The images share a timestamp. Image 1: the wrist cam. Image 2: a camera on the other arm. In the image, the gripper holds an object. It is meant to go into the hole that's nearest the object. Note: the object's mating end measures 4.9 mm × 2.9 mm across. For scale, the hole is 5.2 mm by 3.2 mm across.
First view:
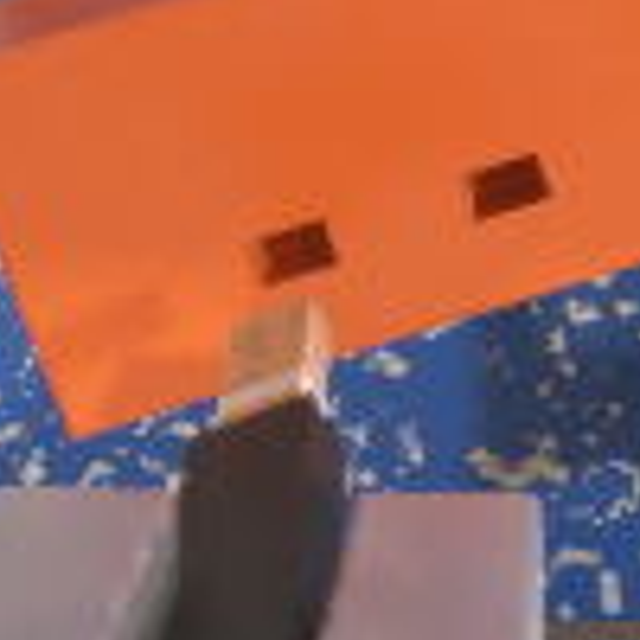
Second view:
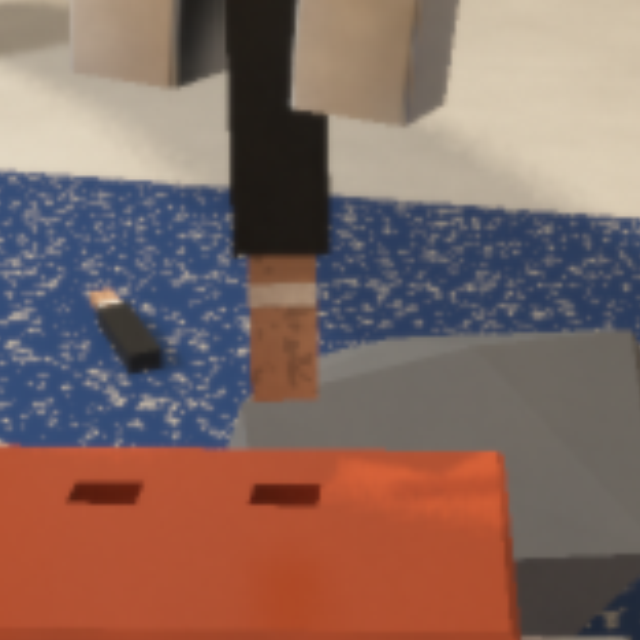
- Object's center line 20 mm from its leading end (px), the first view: [255, 556]
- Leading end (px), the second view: [285, 395]

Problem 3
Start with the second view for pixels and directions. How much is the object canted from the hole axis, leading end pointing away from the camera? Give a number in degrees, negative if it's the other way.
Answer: -8

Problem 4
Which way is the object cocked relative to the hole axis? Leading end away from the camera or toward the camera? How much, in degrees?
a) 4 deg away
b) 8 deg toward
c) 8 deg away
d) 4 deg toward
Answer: b
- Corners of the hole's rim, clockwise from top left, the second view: [253, 483], [321, 484], [317, 506], [248, 505]
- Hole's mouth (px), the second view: [285, 494]
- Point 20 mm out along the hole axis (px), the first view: [243, 414]
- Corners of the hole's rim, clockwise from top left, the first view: [241, 243], [323, 218], [340, 264], [259, 289]
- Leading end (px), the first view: [281, 327]
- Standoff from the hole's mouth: 7.7 mm
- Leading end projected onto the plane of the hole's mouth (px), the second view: [287, 486]
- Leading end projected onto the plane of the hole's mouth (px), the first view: [297, 271]
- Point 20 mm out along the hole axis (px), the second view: [281, 246]
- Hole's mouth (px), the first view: [291, 254]

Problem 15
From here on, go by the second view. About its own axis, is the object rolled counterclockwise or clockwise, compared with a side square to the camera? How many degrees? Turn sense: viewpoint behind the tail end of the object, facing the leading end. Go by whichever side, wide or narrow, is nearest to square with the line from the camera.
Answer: Unclear from this view: probably between 20 deg clockwise and 9 deg counterclockwise. A closer look or another angle would help.
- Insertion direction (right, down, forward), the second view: [-0.02, 0.96, 0.26]

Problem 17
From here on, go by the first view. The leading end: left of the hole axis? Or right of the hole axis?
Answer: Right

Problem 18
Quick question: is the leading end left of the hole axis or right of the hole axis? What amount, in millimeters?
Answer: Right, 0.6 mm
